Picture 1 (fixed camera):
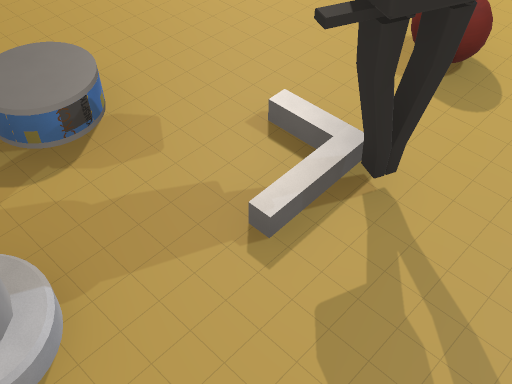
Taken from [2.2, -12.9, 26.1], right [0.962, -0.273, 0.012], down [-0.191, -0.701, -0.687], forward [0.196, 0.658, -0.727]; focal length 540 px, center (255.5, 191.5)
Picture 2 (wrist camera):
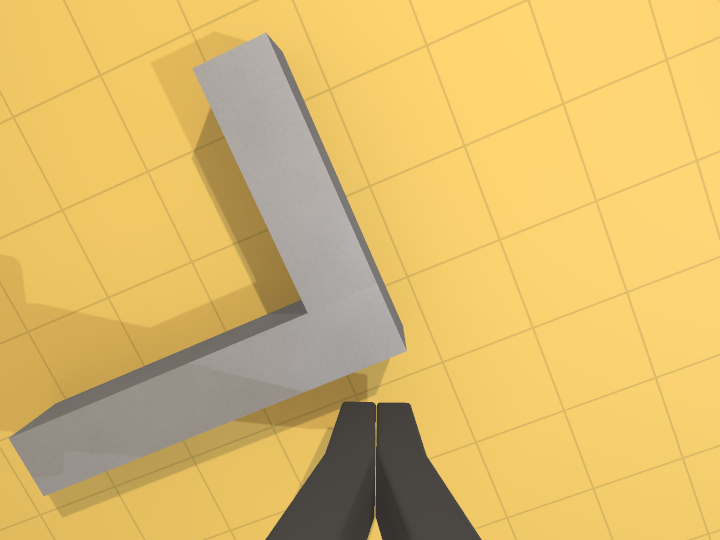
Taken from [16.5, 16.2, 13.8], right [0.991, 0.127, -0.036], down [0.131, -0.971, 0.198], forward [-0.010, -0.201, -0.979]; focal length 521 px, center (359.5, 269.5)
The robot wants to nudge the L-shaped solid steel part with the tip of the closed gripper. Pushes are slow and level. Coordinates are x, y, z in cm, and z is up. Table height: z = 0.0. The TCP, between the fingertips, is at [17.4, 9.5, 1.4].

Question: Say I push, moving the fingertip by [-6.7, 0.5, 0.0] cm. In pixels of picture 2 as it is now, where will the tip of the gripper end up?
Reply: [120, 379]

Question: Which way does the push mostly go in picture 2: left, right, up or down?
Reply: left

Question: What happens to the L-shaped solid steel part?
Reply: It slides, and turns clockwise by about 25° (seen from above).

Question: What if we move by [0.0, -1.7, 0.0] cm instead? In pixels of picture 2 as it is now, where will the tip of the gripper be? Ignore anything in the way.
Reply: [367, 490]

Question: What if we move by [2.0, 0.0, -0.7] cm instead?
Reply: [451, 429]

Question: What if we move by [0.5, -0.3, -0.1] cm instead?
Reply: [392, 441]
